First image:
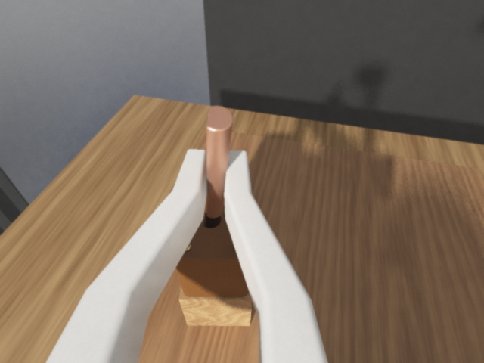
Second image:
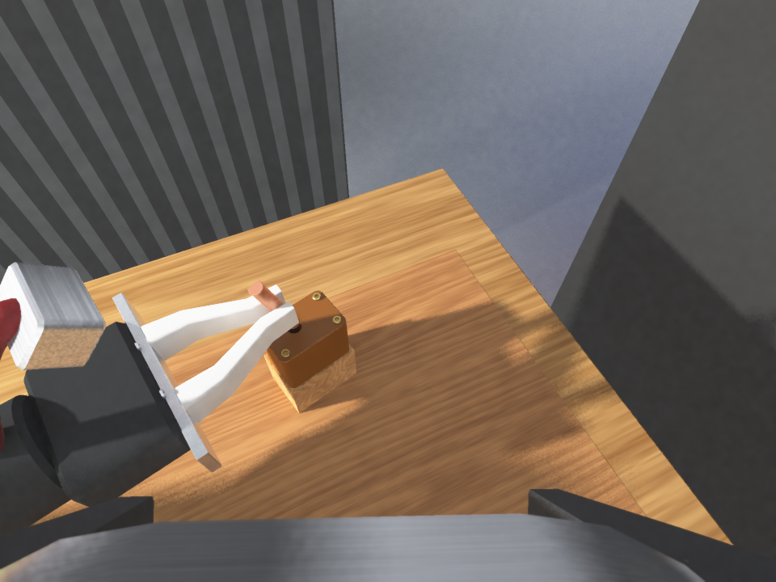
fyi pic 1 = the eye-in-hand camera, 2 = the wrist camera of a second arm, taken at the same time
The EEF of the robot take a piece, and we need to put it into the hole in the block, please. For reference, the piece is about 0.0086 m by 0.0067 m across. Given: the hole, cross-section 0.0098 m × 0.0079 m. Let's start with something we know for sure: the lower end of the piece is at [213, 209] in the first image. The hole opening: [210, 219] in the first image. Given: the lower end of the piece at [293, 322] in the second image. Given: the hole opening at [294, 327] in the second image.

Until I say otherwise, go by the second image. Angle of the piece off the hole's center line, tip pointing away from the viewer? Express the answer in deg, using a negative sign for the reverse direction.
10

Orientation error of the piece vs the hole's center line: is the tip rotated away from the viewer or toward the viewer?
Away

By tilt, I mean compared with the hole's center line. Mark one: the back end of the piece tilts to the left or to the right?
left

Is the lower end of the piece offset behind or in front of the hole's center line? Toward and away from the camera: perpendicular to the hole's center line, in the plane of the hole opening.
In front

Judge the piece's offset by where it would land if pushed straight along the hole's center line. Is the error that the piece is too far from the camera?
No

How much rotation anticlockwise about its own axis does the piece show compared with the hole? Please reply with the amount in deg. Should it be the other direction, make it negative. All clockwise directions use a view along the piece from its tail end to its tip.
-2

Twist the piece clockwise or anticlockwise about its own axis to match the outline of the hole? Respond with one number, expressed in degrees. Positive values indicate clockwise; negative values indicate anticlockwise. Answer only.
-2

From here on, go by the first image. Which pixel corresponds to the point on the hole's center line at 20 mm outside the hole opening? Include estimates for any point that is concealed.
[207, 190]

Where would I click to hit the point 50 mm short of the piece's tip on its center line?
[216, 144]

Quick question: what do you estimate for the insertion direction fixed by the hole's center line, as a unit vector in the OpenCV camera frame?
[-0.01, 0.69, 0.72]

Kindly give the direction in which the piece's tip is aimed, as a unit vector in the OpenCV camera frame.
[-0.10, 0.47, 0.88]

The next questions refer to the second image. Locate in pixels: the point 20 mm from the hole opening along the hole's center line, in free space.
[289, 310]

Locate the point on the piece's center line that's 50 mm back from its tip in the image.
[264, 295]

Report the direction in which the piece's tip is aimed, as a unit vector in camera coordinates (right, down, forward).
[0.15, 0.36, 0.92]

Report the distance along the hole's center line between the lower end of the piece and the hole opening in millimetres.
8.0 mm

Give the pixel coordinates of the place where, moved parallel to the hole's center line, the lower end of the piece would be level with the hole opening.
[295, 328]

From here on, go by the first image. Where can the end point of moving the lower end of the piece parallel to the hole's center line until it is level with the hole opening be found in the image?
[214, 220]
